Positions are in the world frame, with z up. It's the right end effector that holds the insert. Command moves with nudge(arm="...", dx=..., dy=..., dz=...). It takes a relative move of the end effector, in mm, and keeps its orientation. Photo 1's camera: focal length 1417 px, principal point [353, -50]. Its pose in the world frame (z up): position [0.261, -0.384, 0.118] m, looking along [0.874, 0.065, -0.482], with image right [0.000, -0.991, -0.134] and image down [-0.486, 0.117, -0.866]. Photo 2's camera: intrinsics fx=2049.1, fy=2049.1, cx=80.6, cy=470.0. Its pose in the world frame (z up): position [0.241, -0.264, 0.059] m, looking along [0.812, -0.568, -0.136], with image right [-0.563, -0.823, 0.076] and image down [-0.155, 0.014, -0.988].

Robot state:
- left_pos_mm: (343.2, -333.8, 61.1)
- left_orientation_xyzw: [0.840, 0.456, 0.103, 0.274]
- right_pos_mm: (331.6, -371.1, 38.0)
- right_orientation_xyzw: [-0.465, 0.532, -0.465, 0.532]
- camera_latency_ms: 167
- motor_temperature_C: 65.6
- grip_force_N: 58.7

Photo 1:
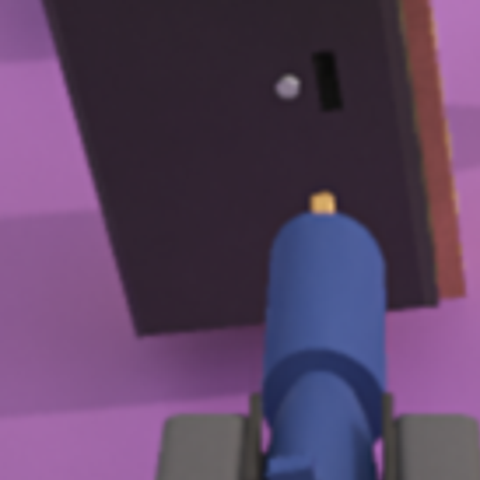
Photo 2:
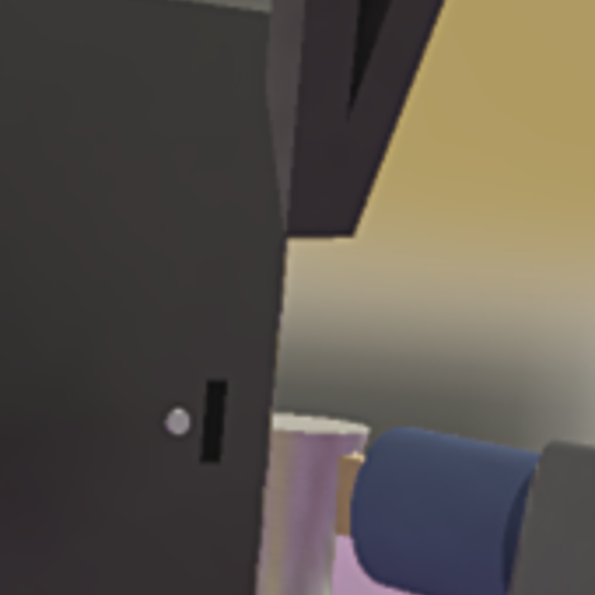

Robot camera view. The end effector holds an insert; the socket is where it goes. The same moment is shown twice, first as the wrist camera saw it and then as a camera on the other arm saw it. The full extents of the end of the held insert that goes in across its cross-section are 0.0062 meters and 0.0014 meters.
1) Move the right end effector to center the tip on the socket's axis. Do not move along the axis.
nudge(arm="right", dx=0.0, dy=-0.1, dz=3.3)

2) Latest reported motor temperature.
65.6 C
